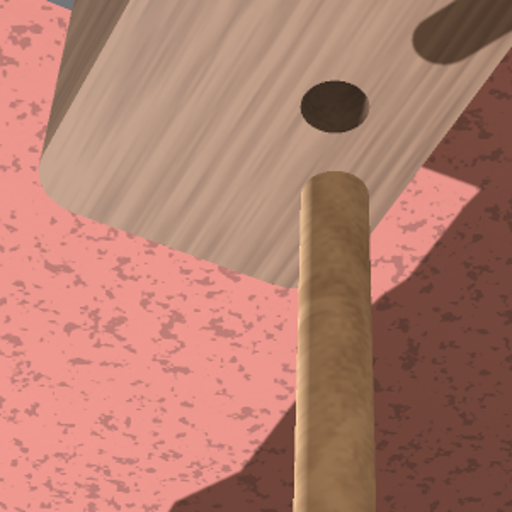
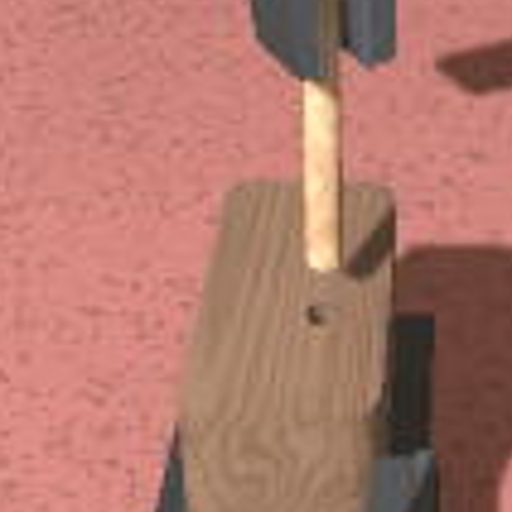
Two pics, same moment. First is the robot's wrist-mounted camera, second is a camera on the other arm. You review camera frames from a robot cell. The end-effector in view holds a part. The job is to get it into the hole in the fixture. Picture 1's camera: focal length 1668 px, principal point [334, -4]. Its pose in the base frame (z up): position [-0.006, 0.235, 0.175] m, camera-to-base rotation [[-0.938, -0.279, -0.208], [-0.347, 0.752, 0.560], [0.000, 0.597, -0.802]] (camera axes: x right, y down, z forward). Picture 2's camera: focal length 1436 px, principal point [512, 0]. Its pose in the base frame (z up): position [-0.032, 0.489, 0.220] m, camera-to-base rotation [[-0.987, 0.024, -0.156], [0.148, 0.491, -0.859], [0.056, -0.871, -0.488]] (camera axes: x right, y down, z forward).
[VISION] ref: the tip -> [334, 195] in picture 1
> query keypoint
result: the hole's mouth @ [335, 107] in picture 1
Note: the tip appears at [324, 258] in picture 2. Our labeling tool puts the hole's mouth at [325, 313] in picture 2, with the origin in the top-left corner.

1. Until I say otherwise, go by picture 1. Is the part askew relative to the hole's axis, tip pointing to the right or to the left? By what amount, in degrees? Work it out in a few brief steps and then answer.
Tip at [334, 195]
20 mm back along its center line: [334, 398]
If it were straight, that would be at [334, 398]
The difference has a component of 0.0 px to the left
At about 14.66 px/mm, that's 0.0 / 14.66 = 0.0 mm
Its back end leans asin(0.0 / 20) = 0° that way
So: 0°
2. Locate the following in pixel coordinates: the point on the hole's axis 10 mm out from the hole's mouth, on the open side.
[335, 190]
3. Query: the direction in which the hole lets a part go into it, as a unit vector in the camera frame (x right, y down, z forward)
[0.00, -0.60, 0.80]
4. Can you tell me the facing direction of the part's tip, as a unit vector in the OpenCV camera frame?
[0.00, -0.60, 0.80]
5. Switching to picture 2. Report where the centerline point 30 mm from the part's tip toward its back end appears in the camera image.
[322, 91]
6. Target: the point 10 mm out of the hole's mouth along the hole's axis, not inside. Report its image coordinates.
[324, 262]
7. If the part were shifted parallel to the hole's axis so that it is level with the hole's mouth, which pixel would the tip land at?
[324, 312]
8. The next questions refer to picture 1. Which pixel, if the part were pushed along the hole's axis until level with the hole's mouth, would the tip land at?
[334, 106]
